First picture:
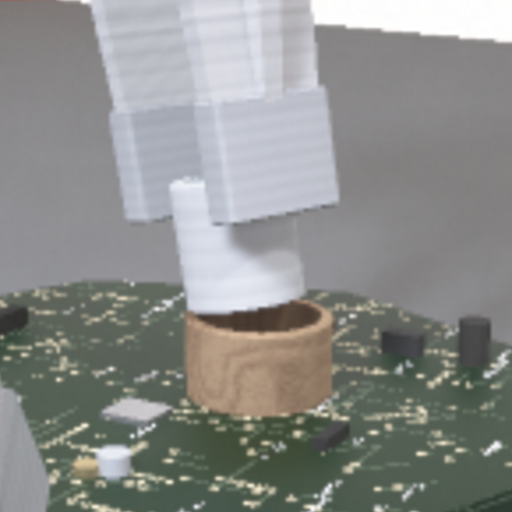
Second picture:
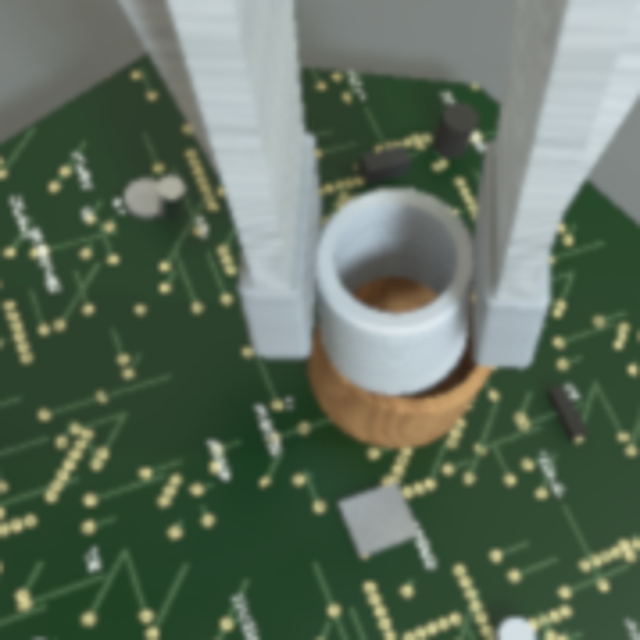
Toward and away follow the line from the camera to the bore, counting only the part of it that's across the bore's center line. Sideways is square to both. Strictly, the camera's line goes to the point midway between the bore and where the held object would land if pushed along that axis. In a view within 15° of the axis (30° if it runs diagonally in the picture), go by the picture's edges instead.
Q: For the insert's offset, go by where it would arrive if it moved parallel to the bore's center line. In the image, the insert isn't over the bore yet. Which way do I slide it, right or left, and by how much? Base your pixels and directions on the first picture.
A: Right, 2.4 mm
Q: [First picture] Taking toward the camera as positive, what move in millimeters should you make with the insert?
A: 1.9 mm
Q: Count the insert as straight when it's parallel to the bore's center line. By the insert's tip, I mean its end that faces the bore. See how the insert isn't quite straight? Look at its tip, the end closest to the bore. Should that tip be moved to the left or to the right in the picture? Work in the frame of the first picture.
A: Left
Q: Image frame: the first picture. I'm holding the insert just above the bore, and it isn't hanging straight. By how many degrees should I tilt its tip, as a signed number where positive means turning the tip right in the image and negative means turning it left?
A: -8.1°
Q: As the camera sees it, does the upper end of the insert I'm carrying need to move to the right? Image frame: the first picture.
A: Yes
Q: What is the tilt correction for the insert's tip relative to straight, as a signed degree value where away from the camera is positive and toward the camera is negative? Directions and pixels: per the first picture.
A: +6.7°
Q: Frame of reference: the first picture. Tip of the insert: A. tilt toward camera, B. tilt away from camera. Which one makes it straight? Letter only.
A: B
